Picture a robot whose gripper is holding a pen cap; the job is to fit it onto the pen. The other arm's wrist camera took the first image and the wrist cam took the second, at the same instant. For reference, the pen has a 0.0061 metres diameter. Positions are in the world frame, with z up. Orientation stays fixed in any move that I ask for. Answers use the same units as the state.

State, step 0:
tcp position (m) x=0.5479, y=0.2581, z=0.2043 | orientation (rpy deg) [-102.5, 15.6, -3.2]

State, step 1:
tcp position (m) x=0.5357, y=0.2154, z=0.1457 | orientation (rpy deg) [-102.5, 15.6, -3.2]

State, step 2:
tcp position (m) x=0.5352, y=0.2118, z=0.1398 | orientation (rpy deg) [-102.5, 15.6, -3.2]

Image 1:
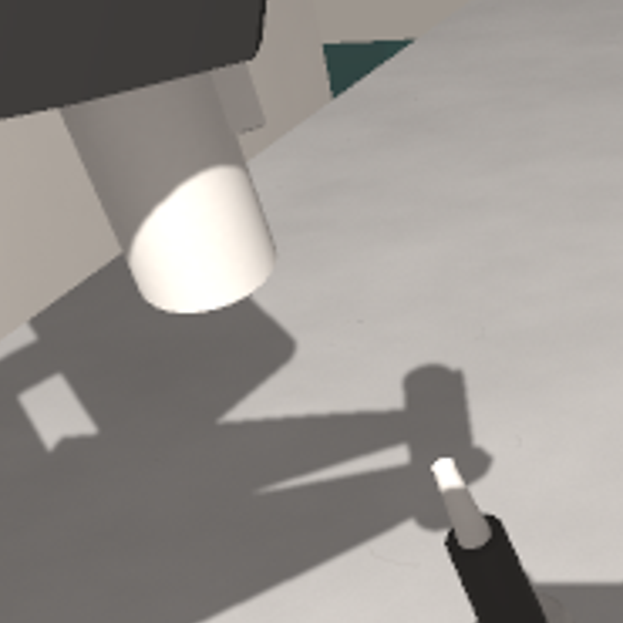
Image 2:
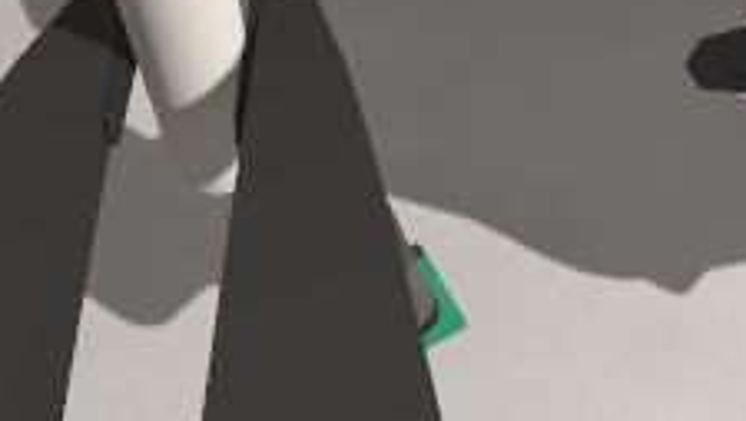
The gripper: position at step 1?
x=0.5357, y=0.2154, z=0.1457

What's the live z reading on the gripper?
0.1398 m

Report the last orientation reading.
[-102.5, 15.6, -3.2]
